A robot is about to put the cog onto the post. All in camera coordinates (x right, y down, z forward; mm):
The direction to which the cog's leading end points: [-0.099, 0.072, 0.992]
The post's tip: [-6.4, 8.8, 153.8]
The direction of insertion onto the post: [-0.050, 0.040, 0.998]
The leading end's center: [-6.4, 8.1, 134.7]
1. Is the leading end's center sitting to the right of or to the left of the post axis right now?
left
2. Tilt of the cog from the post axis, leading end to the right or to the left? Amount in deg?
left, 3°
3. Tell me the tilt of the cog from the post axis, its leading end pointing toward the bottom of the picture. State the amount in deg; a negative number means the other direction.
2
